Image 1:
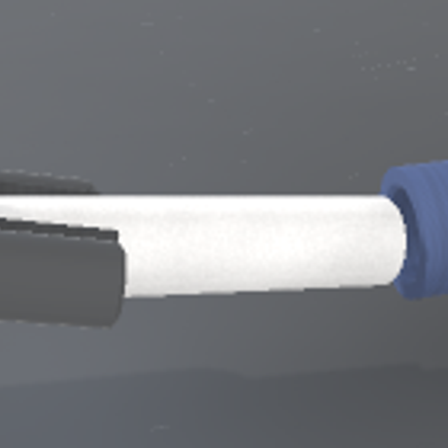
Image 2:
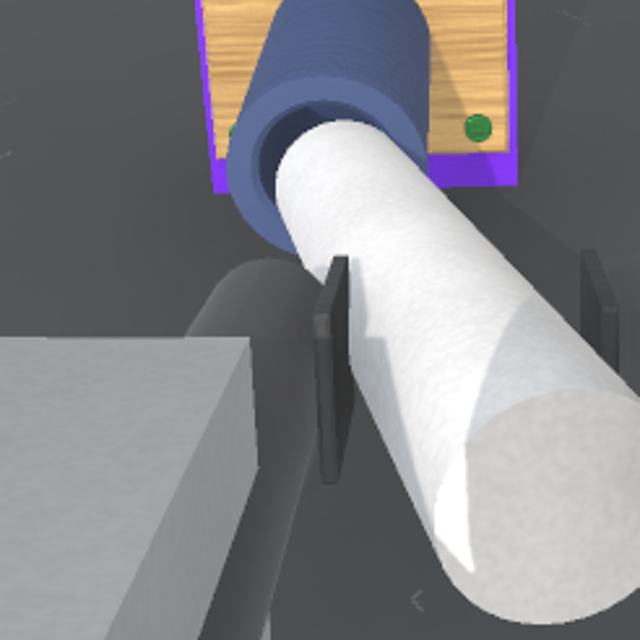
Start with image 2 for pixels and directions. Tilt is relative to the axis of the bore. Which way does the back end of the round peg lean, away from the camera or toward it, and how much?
Toward the camera, 13.9 degrees.
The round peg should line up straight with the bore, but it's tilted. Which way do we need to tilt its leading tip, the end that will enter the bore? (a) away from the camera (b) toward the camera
b
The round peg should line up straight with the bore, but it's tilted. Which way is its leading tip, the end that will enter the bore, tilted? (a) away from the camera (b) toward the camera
a
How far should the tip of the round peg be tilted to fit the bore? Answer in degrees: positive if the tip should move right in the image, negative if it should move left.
+10.3°
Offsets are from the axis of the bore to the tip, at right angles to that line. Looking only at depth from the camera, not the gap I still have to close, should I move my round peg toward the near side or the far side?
Toward the far side.
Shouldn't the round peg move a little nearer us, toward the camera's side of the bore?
No
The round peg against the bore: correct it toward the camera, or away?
away
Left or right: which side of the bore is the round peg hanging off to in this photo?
right
